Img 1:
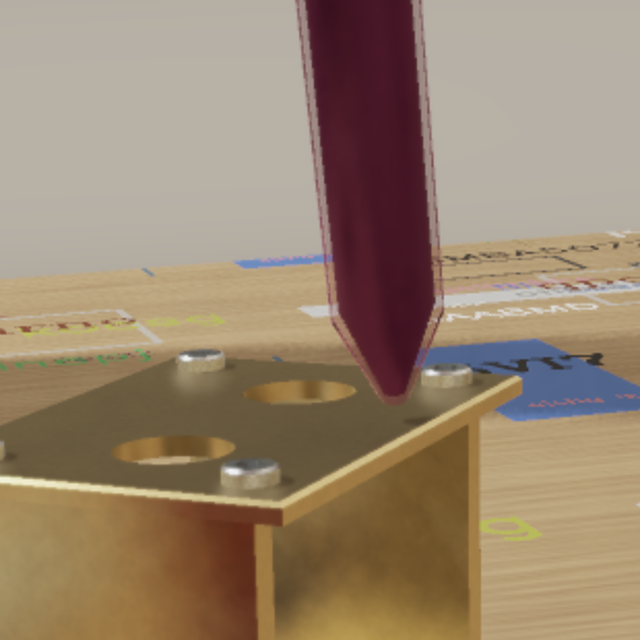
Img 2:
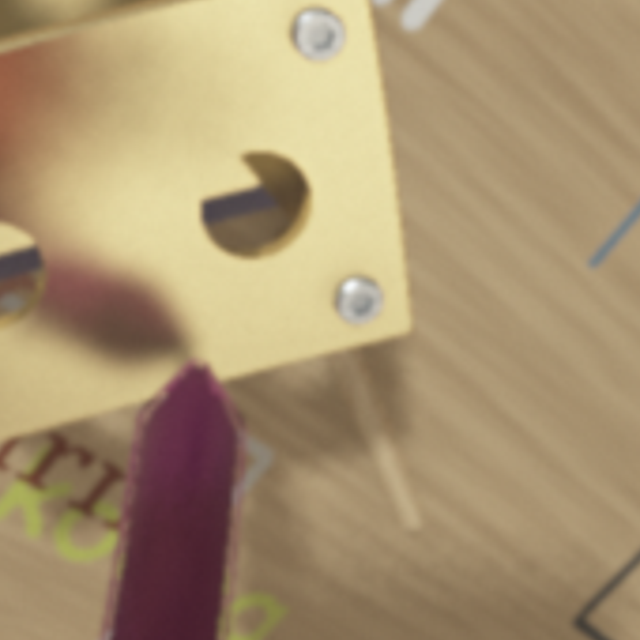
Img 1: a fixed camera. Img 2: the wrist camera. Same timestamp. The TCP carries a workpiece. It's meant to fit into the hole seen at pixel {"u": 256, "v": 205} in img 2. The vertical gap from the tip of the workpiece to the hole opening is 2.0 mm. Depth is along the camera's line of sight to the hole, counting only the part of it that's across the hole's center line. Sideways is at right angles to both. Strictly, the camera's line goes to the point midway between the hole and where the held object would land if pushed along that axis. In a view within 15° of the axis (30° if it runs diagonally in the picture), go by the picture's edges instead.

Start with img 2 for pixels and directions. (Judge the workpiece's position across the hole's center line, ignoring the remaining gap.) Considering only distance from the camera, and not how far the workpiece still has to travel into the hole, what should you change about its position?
Move it closer to the camera

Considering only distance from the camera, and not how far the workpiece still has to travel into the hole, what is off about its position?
It is too far from the camera

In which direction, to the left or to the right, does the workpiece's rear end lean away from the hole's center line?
left

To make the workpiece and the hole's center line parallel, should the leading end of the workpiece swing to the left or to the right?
left

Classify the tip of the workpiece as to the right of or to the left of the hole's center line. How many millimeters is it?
12.7 mm left

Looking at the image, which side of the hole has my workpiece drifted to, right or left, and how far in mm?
Left, 12.7 mm

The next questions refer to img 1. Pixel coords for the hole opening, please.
[299, 392]

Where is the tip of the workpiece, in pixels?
[395, 397]

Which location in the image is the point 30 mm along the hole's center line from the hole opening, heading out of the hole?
[290, 65]

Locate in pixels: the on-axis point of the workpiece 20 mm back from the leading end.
[376, 196]

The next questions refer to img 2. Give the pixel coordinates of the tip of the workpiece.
[198, 368]

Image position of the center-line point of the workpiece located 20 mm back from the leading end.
[180, 520]

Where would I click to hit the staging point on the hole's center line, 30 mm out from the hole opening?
[384, 375]

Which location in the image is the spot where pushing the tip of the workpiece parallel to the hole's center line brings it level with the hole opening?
[192, 357]

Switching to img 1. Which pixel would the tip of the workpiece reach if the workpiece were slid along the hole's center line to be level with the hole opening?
[395, 420]

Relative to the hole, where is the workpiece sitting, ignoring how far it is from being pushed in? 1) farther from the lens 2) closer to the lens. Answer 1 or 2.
2

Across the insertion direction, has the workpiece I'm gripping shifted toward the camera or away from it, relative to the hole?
It has shifted toward the camera.
